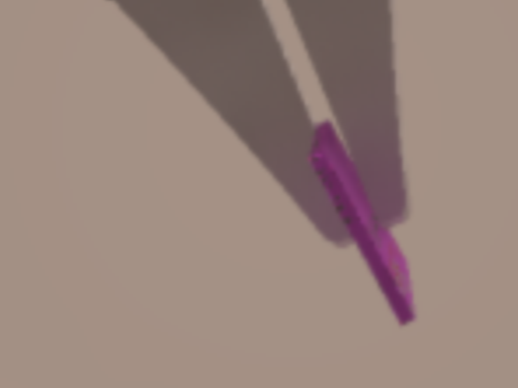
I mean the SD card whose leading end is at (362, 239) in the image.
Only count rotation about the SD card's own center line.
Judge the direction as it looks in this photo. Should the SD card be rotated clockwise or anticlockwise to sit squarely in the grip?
Clockwise
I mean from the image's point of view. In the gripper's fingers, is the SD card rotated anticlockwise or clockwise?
Anticlockwise
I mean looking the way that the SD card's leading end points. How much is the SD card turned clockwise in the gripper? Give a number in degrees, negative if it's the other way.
+4
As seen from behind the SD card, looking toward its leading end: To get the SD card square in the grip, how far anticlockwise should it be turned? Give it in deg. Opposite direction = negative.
+4
